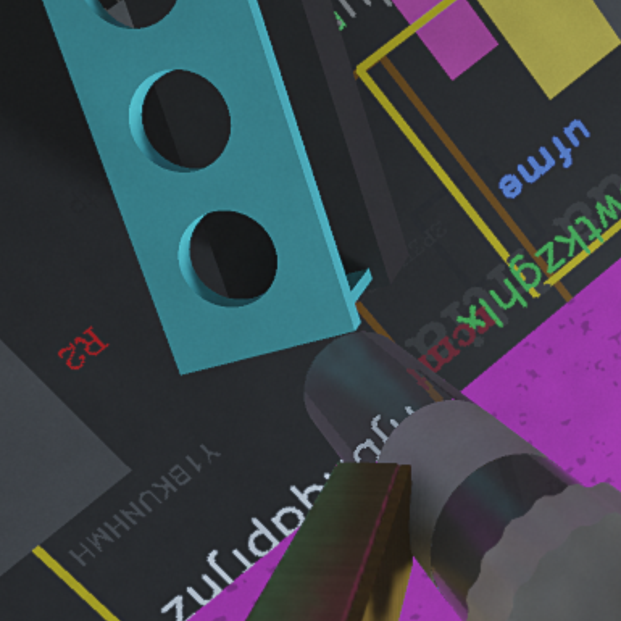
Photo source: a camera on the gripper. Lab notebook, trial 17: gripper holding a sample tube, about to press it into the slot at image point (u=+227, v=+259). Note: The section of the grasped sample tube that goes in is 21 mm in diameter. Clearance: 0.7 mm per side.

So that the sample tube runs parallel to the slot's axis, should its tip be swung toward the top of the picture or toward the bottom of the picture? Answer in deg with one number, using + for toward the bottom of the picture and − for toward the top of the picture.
-3.8

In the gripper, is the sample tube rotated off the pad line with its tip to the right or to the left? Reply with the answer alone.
left

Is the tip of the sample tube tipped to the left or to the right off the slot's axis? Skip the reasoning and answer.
left

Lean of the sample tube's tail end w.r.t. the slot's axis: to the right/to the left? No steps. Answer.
right

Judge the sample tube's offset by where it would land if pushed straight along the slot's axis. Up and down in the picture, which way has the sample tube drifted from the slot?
Down

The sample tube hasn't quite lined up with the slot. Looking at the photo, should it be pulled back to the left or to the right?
It should be pulled back to the left.

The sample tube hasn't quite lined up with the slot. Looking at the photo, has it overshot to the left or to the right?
It has overshot to the right.
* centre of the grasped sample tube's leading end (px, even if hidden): (357, 384)
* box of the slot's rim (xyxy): [178, 210, 277, 307]
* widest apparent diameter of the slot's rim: 102 px
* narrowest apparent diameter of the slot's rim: 94 px
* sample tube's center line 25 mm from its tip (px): (401, 428)
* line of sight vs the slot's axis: 25.5°
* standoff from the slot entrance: 29.5 mm
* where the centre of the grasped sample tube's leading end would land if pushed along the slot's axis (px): (385, 331)
